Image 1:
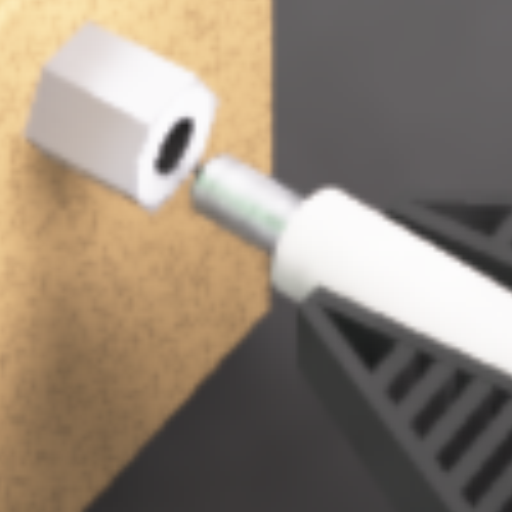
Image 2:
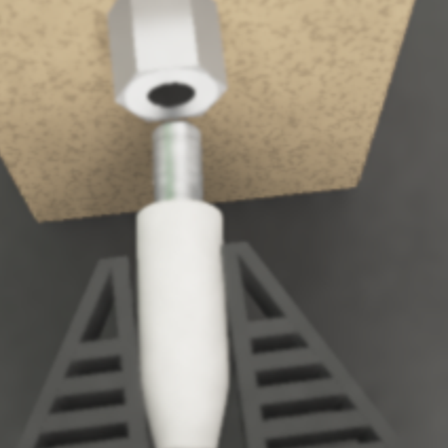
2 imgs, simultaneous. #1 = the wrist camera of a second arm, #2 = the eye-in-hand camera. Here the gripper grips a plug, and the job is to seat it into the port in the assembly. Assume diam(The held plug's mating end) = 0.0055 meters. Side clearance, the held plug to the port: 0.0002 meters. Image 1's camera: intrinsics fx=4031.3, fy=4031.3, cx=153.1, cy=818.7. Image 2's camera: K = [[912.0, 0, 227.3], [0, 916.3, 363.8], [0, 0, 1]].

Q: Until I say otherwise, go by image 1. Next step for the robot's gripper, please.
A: Swing the plug's back end 3° up in the image and 3° farther from the camera, pivoting on its tip. Shift the plug 1 mm up in the image and 2 mm closer to the camera. Then slide it straight in.
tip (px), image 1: (204, 179)
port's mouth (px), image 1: (174, 145)
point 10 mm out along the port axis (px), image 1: (272, 197)
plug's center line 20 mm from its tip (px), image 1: (393, 292)
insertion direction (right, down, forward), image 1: [-0.81, -0.48, 0.34]
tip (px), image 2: (176, 128)
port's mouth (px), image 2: (171, 94)
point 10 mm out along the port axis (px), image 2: (180, 176)
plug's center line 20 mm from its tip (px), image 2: (181, 295)
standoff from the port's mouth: 3 mm
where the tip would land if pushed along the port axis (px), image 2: (173, 104)
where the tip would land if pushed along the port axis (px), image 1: (175, 163)
